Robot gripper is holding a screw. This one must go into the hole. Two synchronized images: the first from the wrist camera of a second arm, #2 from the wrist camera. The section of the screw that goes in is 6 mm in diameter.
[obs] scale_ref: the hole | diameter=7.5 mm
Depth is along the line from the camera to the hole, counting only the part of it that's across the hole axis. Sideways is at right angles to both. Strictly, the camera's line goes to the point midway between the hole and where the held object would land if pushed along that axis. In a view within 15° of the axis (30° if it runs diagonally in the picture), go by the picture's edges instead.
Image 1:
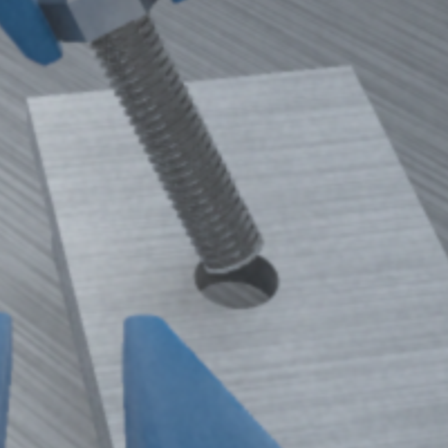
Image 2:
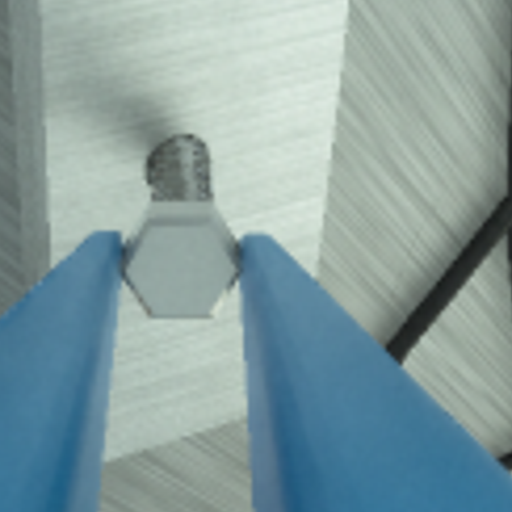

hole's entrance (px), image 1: (236, 278)
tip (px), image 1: (234, 255)
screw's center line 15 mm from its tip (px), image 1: (161, 111)
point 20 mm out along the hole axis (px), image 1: (252, 100)
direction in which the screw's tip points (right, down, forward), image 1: [0.44, 0.86, 0.24]
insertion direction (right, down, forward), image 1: [0.00, 0.82, 0.57]
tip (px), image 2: (183, 162)
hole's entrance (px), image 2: (176, 163)
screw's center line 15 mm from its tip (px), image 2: (182, 212)
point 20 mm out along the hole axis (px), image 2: (260, 286)
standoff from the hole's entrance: 1.6 mm
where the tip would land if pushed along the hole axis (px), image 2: (177, 154)
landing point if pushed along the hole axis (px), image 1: (233, 268)
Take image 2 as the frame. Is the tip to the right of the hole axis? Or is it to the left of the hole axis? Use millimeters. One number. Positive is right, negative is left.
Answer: +0.6
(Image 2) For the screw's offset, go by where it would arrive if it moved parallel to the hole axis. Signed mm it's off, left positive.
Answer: -0.6 mm
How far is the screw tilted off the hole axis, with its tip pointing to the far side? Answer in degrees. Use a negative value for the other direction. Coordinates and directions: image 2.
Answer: +31
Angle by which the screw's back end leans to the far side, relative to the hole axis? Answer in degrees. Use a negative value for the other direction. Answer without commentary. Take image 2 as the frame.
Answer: -31
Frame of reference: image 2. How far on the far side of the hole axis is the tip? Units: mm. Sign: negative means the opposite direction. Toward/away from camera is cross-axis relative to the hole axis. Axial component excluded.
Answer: -1.1
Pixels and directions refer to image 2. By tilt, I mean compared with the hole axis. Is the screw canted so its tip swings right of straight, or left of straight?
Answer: Right
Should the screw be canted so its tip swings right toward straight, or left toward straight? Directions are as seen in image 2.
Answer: Left
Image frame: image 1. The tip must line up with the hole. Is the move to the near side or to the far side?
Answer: near side
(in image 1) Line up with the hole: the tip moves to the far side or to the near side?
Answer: near side
